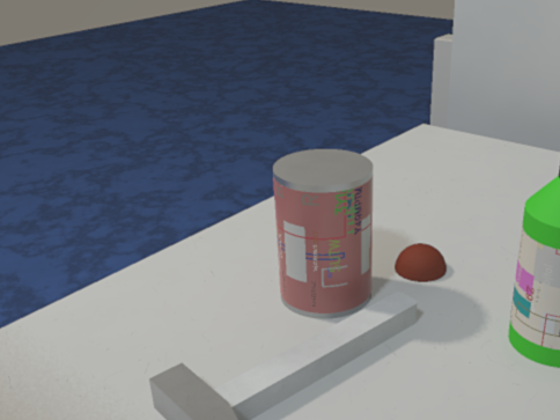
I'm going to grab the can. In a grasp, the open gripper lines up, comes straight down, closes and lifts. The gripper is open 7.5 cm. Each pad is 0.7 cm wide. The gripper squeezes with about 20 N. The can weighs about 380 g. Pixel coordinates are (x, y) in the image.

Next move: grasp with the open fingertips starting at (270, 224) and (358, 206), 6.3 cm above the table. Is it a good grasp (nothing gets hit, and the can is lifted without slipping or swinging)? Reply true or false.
true
